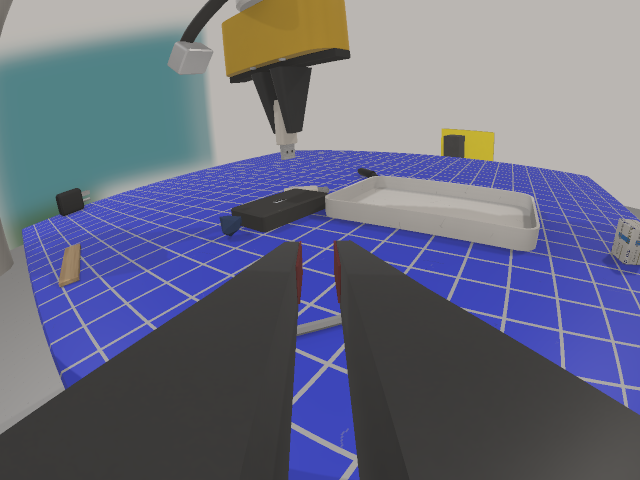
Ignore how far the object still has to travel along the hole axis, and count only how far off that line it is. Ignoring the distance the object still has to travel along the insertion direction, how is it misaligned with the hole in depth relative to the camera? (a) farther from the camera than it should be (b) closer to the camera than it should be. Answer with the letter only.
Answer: b

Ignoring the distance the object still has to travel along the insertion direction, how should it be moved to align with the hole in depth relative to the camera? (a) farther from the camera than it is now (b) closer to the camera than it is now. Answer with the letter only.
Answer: a

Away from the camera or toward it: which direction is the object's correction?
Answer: Away from the camera.

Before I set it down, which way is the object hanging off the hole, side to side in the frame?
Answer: Right
